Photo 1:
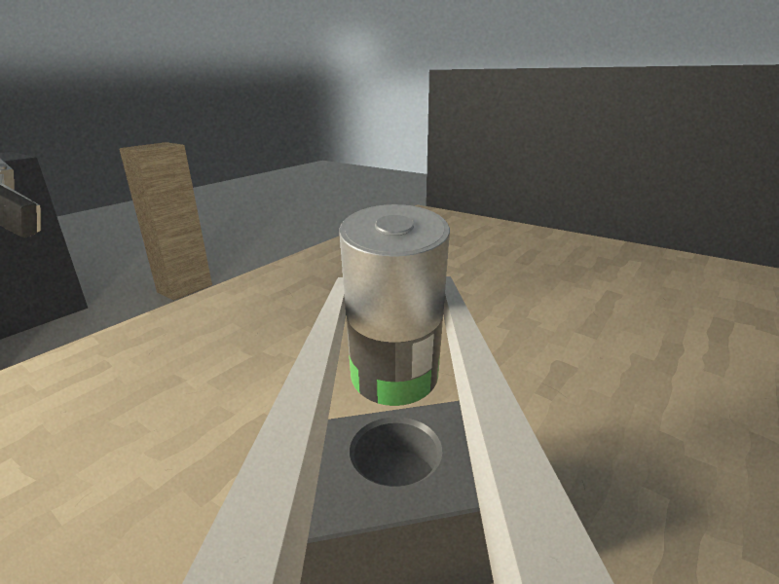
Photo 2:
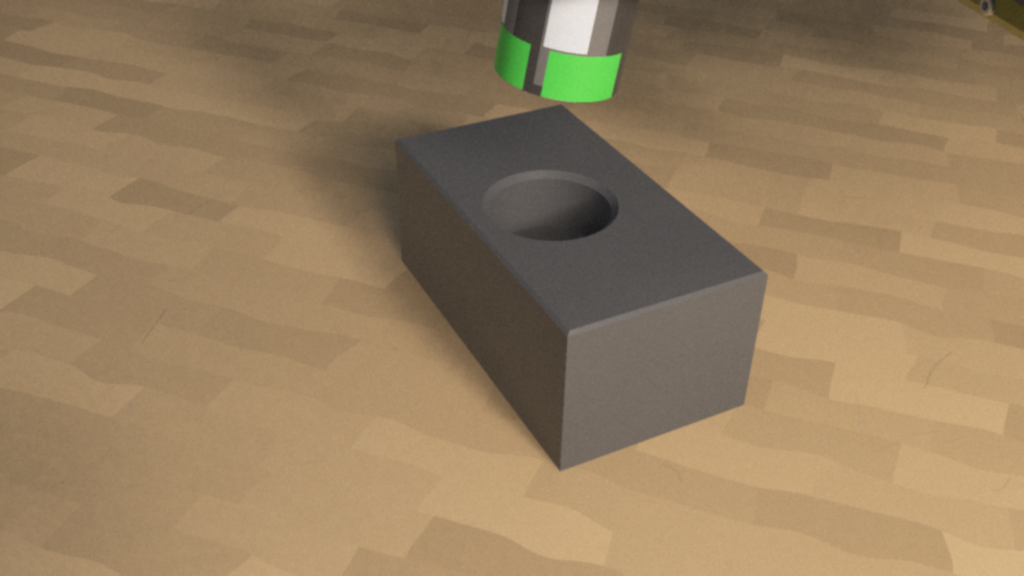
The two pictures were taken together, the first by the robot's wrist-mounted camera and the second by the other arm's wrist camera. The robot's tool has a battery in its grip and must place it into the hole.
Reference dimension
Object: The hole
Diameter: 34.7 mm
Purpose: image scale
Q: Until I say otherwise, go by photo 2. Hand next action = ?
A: Swing the battery's back end 9° left and 3° towards the camera, pivoting on its bottom. Then guide it straight in.
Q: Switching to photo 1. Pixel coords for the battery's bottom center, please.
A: (394, 372)
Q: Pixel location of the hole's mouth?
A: (395, 448)
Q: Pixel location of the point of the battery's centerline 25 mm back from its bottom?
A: (394, 320)
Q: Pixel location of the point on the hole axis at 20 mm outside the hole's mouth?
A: (395, 410)
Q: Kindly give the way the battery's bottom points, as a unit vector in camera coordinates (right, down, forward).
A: [0.01, 0.82, 0.58]
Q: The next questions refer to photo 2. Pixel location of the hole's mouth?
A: (550, 203)
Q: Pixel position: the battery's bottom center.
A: (556, 76)
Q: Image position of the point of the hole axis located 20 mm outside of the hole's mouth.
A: (552, 139)
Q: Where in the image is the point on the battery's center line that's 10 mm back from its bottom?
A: (563, 39)
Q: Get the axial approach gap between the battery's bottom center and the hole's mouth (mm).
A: 38
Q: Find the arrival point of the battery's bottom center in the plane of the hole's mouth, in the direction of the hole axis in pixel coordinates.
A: (550, 204)
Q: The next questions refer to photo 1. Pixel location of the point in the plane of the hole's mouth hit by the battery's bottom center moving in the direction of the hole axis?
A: (395, 448)
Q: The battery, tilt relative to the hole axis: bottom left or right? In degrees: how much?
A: 0°
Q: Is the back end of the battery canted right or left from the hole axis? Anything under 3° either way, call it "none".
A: none
